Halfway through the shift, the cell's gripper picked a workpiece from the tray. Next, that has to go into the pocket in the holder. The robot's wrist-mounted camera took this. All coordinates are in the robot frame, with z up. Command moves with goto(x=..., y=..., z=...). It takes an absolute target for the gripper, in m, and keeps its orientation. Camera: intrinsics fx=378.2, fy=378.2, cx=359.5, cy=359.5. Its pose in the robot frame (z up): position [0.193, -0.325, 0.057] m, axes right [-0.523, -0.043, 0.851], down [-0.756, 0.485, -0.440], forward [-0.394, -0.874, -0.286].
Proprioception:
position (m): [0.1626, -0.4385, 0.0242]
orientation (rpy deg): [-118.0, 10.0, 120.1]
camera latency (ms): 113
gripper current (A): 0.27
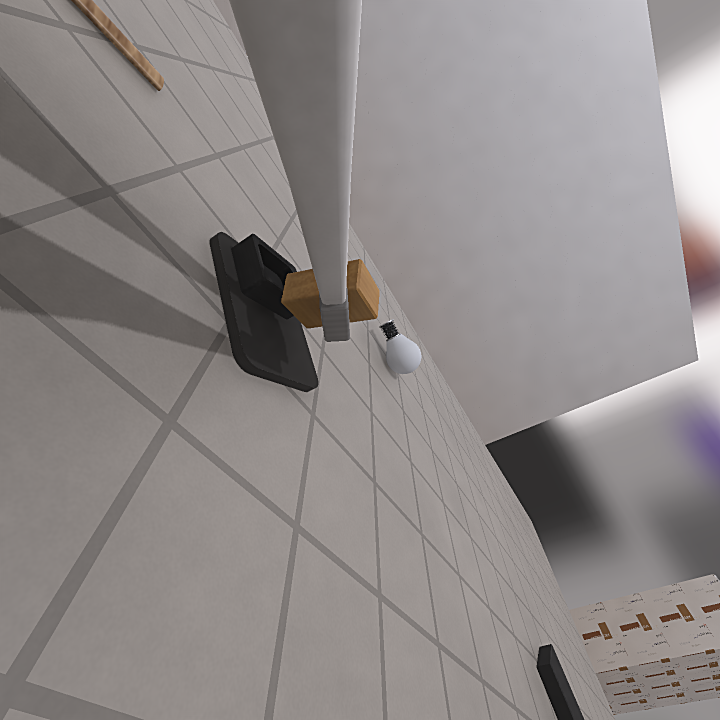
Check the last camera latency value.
113 ms

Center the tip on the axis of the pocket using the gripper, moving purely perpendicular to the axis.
goto(x=0.1713, y=-0.4538, z=0.0242)

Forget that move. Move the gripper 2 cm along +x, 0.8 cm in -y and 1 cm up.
goto(x=0.1826, y=-0.4465, z=0.0342)
